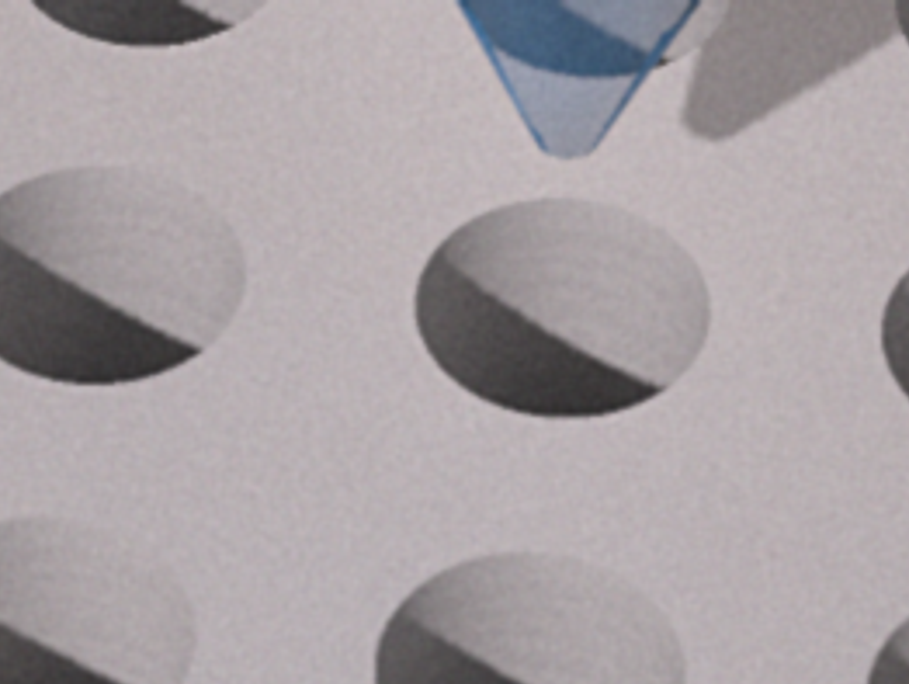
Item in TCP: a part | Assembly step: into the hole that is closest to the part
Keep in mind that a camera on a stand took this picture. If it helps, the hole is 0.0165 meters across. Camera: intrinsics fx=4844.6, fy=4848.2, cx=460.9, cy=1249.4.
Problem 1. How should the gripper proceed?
It's lined up and straight, so slide it straight in.
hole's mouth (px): [562, 306]
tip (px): [567, 134]
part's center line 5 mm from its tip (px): [571, 65]
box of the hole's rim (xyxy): [414, 198, 710, 418]
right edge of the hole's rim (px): [710, 313]
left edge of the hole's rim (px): [414, 299]
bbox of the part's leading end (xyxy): [533, 109, 601, 159]
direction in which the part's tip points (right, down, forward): [-0.02, 0.53, 0.85]
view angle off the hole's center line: 43 deg
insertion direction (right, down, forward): [-0.02, 0.53, 0.85]
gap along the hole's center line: 1.34 cm
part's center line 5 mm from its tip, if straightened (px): [570, 65]
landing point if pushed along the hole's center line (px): [558, 309]
